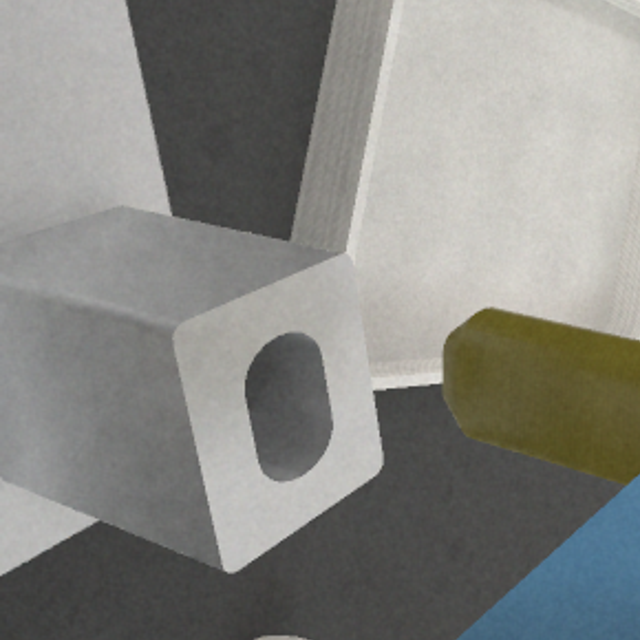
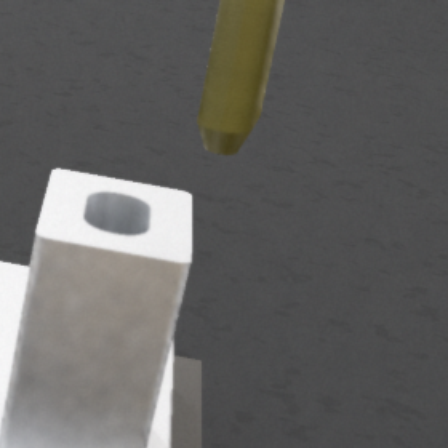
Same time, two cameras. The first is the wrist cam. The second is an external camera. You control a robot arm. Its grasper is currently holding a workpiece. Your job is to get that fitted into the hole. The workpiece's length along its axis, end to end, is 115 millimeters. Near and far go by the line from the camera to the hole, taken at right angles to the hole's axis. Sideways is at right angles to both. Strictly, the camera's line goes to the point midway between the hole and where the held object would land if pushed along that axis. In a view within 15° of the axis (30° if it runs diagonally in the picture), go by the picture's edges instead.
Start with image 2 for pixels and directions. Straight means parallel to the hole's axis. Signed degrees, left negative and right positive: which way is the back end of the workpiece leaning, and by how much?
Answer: -2.0°
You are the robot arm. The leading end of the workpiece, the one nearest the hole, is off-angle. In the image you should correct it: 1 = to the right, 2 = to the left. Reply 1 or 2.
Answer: 2
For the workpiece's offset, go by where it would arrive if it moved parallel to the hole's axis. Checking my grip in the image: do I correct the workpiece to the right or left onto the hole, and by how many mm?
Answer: Left, 12.5 mm
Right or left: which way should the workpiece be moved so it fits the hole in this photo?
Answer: left
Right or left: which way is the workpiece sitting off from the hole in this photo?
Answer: right
